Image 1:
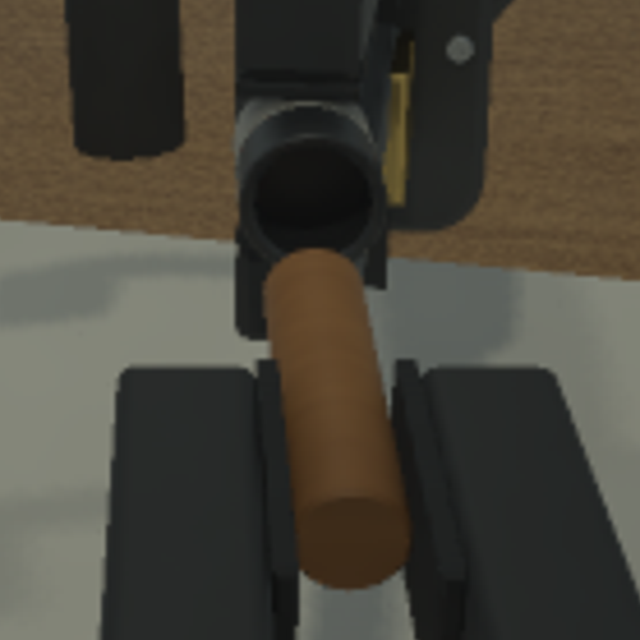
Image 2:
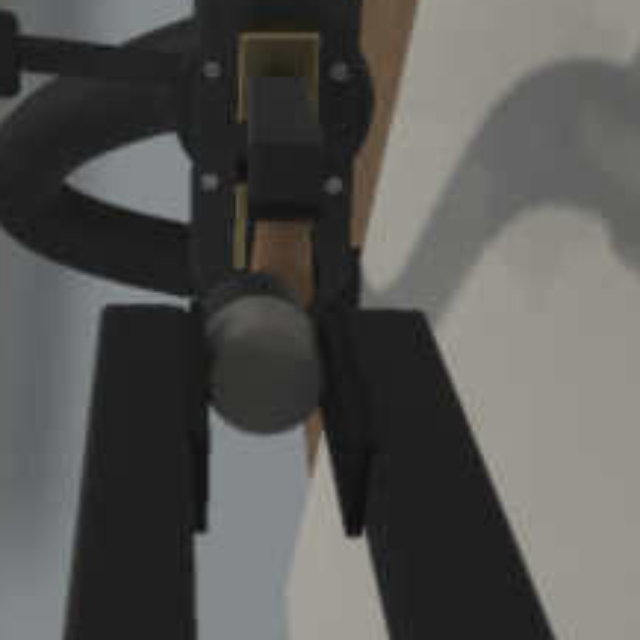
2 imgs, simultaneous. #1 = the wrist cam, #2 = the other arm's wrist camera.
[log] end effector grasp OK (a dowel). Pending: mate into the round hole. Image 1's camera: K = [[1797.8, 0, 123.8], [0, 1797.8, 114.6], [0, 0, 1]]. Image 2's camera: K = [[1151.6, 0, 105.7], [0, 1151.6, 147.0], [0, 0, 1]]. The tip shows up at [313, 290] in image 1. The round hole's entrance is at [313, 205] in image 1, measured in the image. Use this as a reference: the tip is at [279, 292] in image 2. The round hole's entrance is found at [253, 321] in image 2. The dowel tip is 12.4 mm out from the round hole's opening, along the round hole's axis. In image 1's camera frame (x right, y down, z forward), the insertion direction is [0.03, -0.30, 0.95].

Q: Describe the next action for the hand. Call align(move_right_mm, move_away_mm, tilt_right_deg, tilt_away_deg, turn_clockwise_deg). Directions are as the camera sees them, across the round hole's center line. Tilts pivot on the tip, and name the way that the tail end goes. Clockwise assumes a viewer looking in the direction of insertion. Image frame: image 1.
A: align(1.7, -5.1, 1, -6, 0)
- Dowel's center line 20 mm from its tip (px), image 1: [328, 389]
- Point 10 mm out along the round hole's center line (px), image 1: [319, 237]
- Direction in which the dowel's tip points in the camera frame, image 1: [0.02, -0.41, 0.91]
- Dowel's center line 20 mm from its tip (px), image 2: [281, 257]
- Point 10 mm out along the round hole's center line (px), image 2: [249, 300]
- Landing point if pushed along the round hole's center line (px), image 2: [286, 317]
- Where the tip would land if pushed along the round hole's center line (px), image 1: [306, 248]
